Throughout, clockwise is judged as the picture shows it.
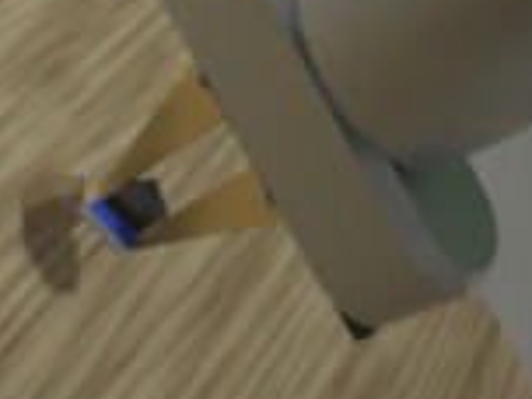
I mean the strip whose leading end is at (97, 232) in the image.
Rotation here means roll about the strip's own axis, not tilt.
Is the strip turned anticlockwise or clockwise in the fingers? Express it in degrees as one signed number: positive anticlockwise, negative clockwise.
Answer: 19
